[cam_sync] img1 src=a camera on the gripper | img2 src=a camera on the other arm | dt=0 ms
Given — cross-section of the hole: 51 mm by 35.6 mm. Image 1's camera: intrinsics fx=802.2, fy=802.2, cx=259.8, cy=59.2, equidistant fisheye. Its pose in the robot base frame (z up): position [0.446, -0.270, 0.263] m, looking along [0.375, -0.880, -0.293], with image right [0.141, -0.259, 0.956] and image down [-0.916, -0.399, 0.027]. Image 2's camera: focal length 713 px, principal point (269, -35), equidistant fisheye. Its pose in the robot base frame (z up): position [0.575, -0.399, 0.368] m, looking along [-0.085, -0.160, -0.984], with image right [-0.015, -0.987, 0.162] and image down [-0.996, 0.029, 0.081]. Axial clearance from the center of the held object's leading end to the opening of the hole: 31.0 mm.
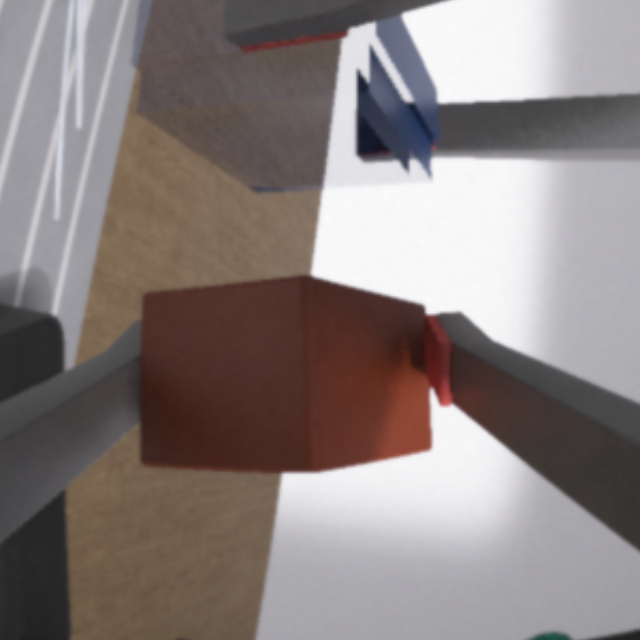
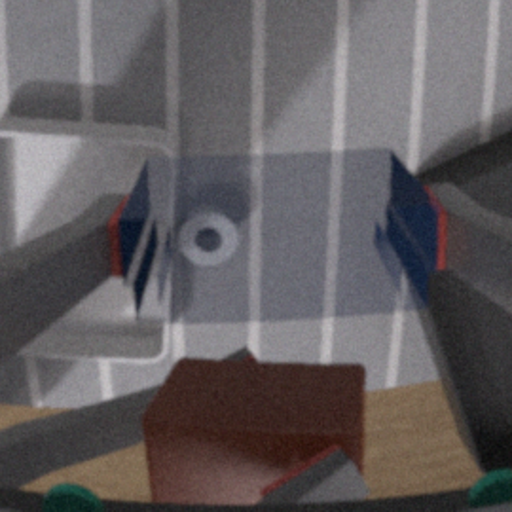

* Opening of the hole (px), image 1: (301, 152)
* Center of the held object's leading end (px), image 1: (294, 300)
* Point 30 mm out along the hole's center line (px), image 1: (295, 298)
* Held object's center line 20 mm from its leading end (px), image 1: (297, 406)
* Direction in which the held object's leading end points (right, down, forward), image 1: [-0.01, -0.91, 0.42]
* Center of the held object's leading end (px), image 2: (259, 391)
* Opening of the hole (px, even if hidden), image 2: (277, 277)
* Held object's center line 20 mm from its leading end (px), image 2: (262, 455)
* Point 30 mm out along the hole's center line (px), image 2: (280, 383)
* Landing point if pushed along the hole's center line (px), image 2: (254, 281)
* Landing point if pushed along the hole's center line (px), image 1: (301, 144)

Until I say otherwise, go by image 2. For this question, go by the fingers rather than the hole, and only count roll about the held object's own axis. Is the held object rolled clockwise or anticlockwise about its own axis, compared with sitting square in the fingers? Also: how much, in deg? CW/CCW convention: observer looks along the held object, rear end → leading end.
29.7 deg anticlockwise

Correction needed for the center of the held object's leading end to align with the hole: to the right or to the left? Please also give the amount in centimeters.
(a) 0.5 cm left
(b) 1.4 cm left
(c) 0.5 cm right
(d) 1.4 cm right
c

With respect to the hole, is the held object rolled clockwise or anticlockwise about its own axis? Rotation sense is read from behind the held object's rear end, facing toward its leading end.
Anticlockwise

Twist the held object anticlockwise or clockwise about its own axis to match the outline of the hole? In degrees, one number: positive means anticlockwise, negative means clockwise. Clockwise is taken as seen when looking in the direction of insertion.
-10.9

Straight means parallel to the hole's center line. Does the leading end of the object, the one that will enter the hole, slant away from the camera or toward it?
away

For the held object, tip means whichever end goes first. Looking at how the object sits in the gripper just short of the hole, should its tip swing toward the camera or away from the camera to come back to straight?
Its tip should swing 4.1° toward the camera.

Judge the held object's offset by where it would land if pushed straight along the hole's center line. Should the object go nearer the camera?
No
